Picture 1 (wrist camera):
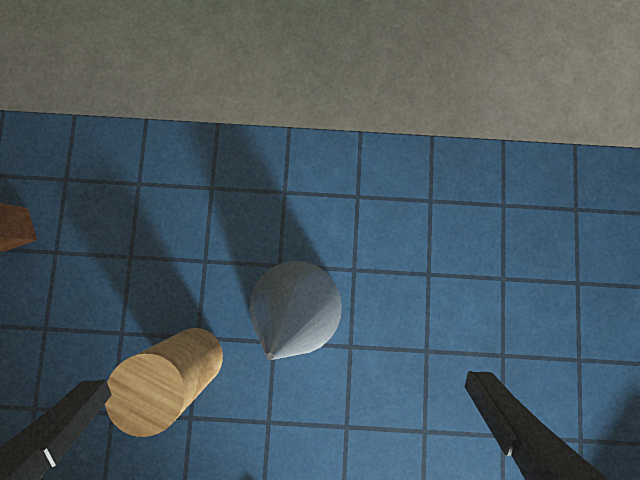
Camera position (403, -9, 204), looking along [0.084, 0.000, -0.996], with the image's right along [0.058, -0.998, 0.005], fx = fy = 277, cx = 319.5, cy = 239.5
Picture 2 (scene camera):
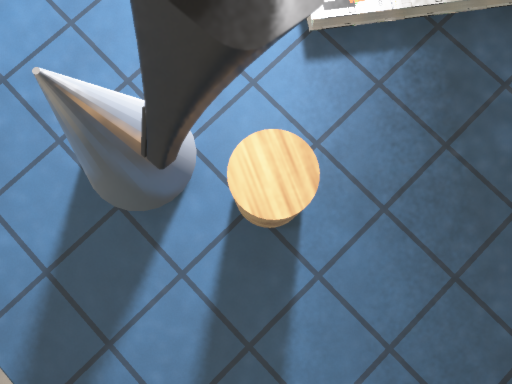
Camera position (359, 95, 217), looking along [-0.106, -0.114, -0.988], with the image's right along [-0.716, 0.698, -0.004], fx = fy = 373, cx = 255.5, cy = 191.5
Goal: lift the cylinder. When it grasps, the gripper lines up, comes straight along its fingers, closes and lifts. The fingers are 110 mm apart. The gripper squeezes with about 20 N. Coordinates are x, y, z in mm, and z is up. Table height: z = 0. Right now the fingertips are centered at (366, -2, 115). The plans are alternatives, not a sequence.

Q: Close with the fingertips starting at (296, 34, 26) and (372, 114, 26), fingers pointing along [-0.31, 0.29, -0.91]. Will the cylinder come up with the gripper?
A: Yes

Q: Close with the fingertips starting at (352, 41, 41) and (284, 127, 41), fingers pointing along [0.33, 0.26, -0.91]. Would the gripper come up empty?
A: No

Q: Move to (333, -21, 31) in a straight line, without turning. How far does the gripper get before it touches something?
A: All the way

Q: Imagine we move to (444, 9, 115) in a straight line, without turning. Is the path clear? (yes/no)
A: yes
